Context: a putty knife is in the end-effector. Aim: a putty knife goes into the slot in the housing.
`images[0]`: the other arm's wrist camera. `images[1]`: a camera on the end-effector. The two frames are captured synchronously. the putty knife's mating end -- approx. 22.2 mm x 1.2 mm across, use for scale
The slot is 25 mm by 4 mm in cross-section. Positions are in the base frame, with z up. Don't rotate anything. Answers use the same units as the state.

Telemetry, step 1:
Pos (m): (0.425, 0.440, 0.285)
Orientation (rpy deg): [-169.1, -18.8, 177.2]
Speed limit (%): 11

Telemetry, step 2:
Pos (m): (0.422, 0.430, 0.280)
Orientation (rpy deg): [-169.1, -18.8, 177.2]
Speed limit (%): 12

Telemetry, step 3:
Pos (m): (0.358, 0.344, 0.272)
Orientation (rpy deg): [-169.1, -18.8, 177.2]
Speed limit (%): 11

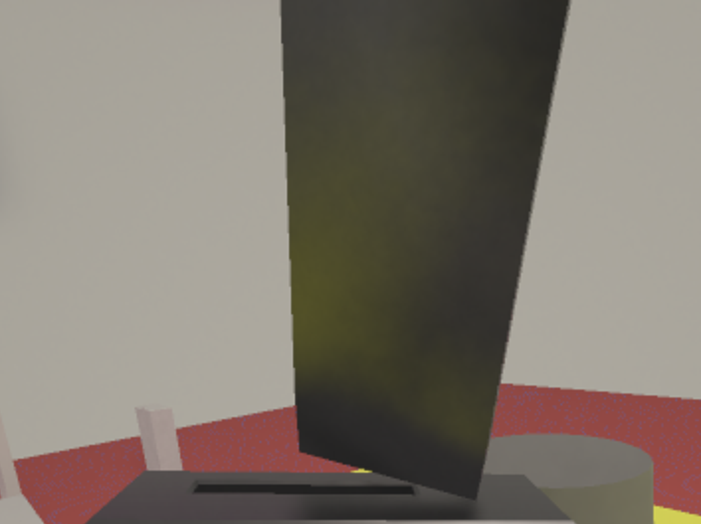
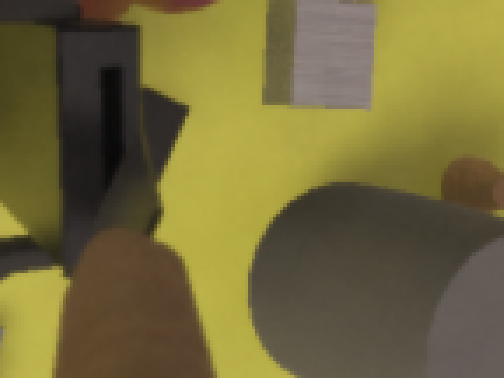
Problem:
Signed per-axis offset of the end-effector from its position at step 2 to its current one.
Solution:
(-0.064, -0.086, -0.008)
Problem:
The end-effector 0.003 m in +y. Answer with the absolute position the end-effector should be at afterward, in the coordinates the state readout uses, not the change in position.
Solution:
(0.358, 0.347, 0.272)
